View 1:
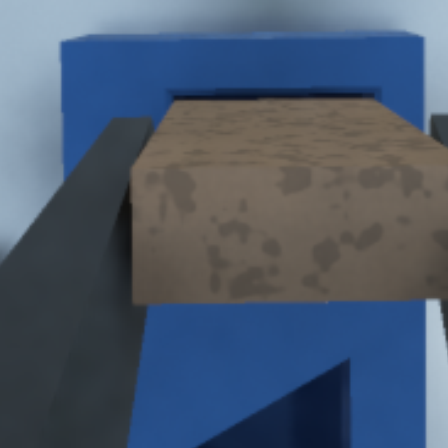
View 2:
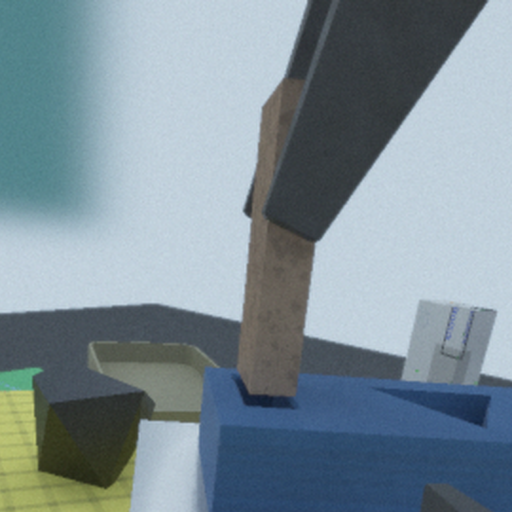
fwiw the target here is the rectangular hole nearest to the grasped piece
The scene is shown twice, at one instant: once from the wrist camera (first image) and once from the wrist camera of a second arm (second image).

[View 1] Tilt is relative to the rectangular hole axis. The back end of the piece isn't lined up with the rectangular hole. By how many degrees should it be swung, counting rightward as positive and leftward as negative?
-2°
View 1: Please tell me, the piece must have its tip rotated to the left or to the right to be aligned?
To the right.
